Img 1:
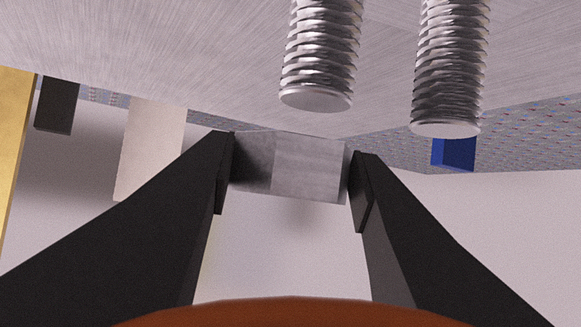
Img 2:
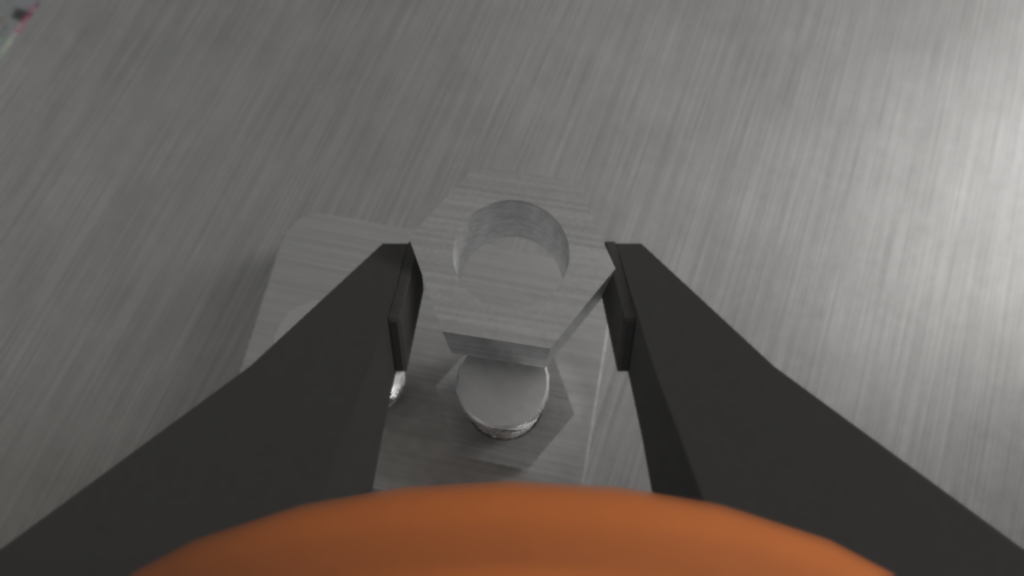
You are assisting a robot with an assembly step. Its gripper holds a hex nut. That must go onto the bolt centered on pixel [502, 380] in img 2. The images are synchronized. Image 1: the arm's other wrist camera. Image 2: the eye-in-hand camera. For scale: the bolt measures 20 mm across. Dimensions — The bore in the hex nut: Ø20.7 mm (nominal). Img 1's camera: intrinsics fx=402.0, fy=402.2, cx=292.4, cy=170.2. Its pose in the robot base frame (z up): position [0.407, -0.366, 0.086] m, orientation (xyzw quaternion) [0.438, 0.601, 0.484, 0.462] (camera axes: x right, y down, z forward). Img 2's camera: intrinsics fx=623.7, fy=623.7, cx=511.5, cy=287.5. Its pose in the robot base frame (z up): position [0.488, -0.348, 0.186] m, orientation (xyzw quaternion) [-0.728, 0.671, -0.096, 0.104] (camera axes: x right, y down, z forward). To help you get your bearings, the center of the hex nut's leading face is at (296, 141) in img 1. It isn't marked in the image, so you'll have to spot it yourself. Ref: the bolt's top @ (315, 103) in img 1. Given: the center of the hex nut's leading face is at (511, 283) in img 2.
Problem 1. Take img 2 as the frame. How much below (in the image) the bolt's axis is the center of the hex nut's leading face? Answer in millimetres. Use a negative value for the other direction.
-19
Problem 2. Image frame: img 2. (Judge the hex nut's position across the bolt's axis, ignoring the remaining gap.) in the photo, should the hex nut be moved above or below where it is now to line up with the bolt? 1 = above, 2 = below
2
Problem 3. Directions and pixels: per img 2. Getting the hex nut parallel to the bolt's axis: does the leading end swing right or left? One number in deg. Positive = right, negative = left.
-0.1
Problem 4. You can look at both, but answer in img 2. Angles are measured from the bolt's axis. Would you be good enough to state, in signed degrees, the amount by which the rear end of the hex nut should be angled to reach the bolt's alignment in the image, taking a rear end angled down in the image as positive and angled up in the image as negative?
+2.2°
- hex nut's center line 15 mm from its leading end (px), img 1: (289, 191)
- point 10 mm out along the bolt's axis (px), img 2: (501, 373)
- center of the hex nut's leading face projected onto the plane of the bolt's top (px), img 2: (511, 293)
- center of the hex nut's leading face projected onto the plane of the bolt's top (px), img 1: (299, 118)
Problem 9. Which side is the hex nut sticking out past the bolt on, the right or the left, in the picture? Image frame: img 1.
left
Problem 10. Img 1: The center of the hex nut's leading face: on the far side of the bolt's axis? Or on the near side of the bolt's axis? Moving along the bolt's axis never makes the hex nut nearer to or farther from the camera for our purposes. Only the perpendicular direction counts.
far side
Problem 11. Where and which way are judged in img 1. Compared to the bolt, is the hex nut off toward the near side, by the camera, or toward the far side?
Toward the far side, 18 mm.
